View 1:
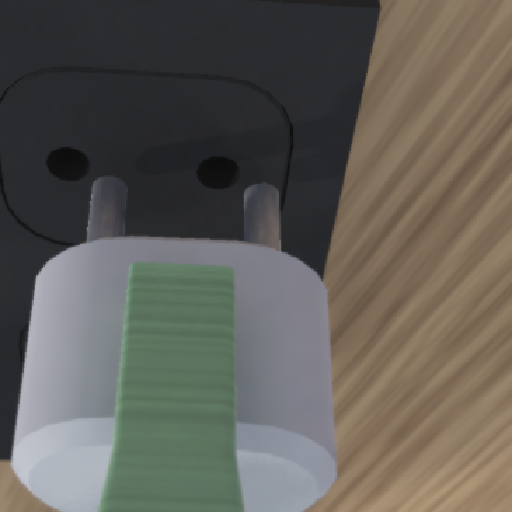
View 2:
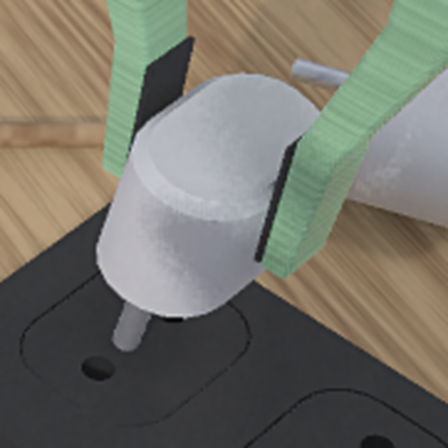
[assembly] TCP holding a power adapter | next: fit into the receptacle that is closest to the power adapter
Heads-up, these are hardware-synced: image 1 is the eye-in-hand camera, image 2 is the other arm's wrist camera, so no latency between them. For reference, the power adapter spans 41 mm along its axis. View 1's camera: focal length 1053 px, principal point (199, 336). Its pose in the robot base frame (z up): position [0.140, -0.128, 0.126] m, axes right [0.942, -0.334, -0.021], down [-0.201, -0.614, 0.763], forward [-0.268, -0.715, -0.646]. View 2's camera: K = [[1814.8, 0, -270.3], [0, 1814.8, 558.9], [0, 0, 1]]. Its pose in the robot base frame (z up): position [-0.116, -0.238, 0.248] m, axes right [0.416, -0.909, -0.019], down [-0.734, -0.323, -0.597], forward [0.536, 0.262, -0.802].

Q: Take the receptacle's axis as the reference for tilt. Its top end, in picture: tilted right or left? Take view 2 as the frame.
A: right
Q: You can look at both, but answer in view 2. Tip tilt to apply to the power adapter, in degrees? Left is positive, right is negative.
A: -6°
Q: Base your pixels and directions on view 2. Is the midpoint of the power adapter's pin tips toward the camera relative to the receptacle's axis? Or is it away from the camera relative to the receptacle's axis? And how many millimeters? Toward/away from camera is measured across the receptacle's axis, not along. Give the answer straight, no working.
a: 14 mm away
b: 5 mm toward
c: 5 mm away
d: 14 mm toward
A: c
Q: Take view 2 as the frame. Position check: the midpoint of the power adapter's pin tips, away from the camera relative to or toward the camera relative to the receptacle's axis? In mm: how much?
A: 5 mm away
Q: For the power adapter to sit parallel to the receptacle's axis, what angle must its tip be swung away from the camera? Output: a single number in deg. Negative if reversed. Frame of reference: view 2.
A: -3
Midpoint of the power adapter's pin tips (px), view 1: (186, 188)
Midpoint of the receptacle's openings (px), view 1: (143, 168)
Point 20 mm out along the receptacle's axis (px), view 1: (133, 284)
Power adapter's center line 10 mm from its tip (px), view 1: (183, 251)
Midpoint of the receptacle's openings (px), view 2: (135, 339)
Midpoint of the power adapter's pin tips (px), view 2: (161, 313)
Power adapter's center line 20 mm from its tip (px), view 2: (195, 232)
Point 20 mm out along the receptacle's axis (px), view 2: (155, 252)
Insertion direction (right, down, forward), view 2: [0.02, 0.60, 0.80]
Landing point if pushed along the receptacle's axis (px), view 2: (158, 324)
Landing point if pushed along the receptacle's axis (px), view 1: (186, 174)
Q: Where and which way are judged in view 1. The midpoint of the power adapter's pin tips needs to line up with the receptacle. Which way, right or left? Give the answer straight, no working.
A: Left
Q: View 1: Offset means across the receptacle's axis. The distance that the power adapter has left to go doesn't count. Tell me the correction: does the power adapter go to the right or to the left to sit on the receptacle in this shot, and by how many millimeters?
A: To the left, 5 millimeters
